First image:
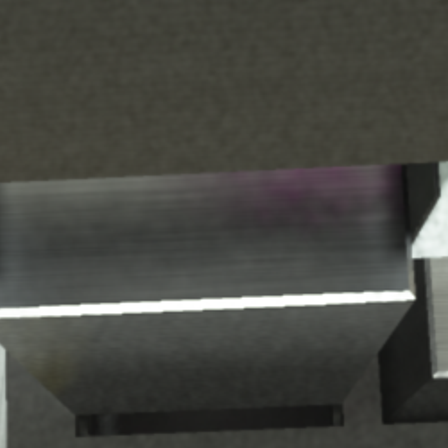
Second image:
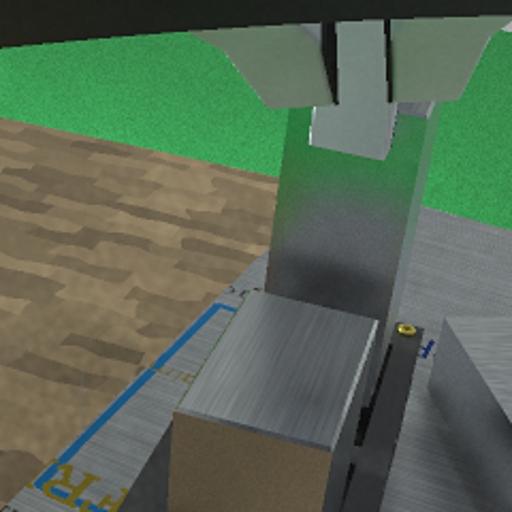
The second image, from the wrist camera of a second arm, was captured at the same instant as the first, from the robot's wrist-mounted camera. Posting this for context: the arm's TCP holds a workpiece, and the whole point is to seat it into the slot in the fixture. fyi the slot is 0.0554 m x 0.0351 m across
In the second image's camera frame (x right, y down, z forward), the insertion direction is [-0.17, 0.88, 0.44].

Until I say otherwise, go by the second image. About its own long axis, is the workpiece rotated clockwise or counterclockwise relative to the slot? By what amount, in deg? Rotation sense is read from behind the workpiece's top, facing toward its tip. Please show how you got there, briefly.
Across its tip, its midline runs from (280, 333) to (381, 358)
Matched to the slot, that would run from (280, 333) to (381, 358)
So it's rolled about 0°
Answer: 0°
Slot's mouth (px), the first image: (206, 348)
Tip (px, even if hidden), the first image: (204, 330)
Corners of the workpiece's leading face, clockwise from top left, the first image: (75, 262), (328, 250), (337, 400), (78, 411)
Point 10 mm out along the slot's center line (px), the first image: (205, 337)
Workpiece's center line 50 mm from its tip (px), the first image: (196, 255)
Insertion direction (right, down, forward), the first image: [0.03, 0.13, 0.99]
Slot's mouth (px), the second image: (320, 377)
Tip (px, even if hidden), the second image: (330, 346)
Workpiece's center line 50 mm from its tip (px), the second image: (358, 187)
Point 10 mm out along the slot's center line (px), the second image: (325, 349)
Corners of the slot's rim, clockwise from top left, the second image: (287, 318), (393, 344), (361, 447), (236, 415)
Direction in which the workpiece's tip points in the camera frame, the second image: [-0.17, 0.88, 0.44]
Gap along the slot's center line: 11.4 mm
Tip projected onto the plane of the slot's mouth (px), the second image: (324, 378)
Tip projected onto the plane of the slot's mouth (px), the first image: (205, 342)

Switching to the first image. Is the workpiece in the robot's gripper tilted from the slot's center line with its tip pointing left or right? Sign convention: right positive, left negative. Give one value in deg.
0
